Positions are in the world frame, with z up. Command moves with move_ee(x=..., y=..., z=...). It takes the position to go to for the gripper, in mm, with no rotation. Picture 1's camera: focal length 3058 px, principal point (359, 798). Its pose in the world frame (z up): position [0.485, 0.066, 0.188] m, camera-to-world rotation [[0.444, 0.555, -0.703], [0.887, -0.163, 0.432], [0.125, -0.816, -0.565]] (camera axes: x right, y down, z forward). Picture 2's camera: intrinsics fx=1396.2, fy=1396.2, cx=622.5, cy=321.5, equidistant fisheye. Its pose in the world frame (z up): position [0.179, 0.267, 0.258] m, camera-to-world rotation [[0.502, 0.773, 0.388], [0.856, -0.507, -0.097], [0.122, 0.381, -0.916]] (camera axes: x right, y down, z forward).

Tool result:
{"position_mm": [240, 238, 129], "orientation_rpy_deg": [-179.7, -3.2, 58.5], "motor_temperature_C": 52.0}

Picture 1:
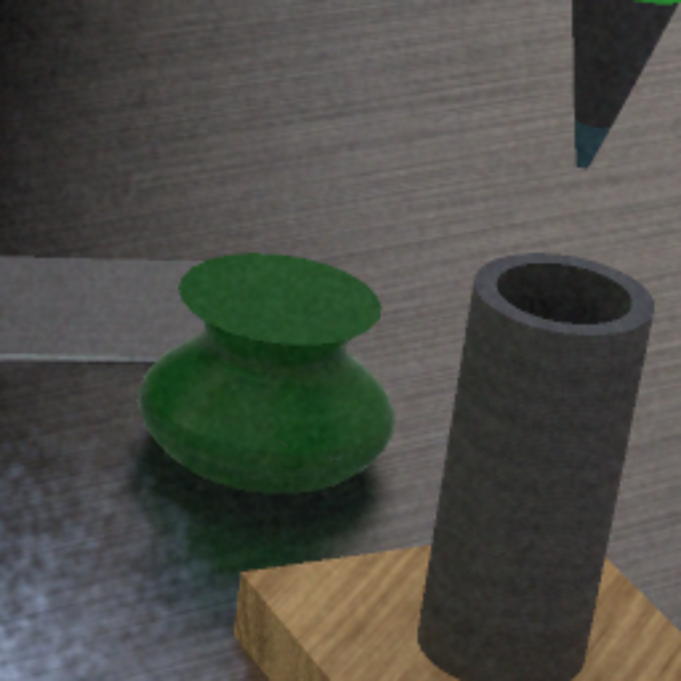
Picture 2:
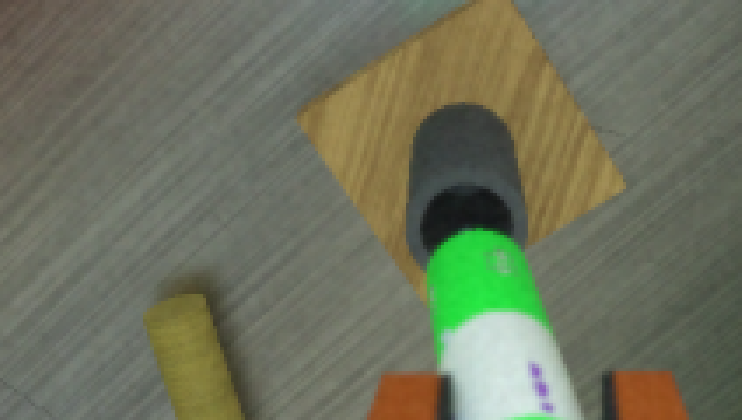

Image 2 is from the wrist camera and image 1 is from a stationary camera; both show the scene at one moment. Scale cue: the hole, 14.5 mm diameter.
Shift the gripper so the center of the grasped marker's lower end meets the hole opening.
move_ee(x=244, y=236, z=116)

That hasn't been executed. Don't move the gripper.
move_ee(x=240, y=238, z=129)
